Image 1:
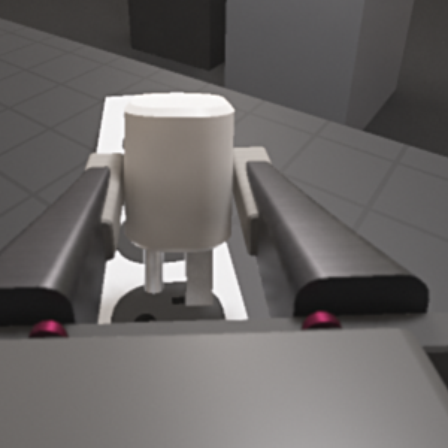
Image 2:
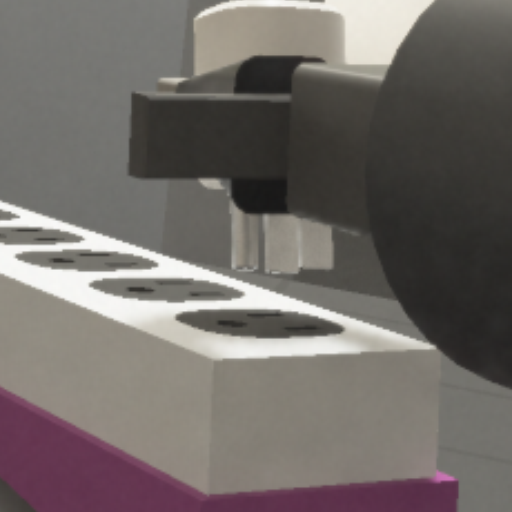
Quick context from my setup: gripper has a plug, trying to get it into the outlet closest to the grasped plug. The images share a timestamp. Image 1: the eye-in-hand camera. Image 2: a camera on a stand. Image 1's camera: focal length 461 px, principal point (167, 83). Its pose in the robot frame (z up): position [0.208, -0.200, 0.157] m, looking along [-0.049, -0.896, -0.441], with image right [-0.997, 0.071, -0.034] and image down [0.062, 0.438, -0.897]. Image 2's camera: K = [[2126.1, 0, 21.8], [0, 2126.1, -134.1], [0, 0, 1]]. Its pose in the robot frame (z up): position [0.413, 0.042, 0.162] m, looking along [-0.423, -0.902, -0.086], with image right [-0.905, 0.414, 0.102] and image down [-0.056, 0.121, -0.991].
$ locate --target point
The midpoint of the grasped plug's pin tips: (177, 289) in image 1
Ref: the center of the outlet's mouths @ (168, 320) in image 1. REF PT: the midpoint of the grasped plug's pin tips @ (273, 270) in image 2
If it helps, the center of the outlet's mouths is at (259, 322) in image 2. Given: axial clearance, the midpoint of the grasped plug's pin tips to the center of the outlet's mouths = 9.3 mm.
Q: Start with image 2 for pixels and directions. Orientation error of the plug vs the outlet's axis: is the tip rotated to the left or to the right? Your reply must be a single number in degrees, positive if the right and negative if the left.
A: +4
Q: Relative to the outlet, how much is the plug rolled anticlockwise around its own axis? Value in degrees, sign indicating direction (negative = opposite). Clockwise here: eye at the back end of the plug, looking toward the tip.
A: -4
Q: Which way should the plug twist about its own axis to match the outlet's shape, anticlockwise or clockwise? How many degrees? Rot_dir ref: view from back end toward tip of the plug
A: Anticlockwise, 4 deg
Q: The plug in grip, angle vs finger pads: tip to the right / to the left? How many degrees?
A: Left, 3 deg
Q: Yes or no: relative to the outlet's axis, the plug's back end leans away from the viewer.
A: Yes
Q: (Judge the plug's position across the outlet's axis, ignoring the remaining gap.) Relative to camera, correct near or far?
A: Near
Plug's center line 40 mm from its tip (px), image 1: (178, 133)
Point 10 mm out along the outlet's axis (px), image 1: (166, 289)
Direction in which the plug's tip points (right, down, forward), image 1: [0.00, 0.99, 0.11]
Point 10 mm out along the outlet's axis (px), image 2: (262, 267)
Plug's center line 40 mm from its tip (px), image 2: (269, 53)
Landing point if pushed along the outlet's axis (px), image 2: (271, 321)
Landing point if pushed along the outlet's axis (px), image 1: (178, 318)
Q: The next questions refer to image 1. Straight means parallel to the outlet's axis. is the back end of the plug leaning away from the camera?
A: yes
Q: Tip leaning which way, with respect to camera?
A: Toward the camera.
